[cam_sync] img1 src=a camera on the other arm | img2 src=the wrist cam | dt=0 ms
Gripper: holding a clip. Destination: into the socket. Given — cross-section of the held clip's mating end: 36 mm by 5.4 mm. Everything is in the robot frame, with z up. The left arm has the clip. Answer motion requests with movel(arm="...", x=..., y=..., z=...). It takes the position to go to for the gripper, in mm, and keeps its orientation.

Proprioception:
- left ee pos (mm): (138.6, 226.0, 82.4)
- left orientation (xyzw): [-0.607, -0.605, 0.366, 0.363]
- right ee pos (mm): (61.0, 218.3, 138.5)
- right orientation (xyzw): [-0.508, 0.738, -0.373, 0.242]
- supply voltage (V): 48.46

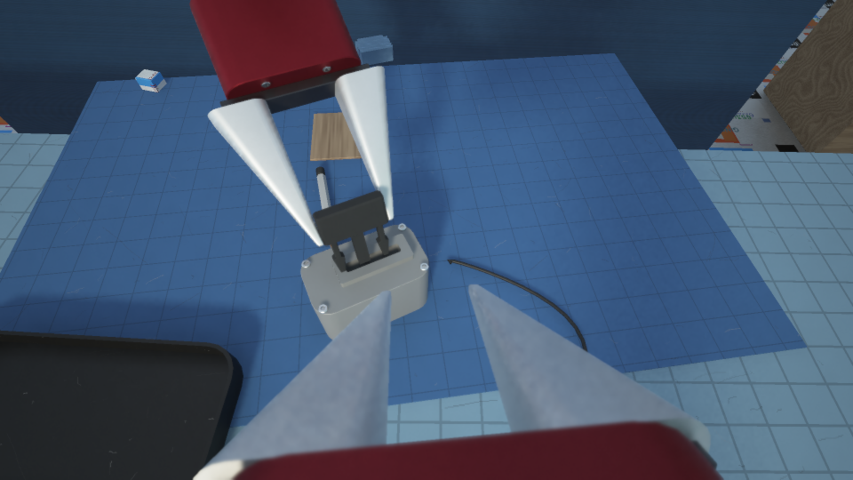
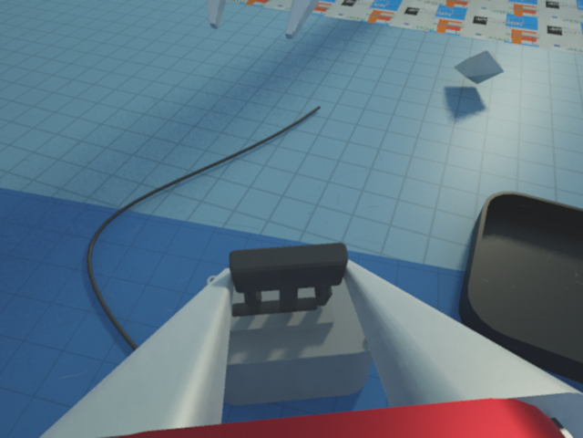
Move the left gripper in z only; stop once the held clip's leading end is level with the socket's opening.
movel(arm="left", x=138.6, y=226.0, z=80.7)
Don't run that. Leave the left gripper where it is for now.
movel(arm="left", x=138.6, y=226.0, z=82.4)
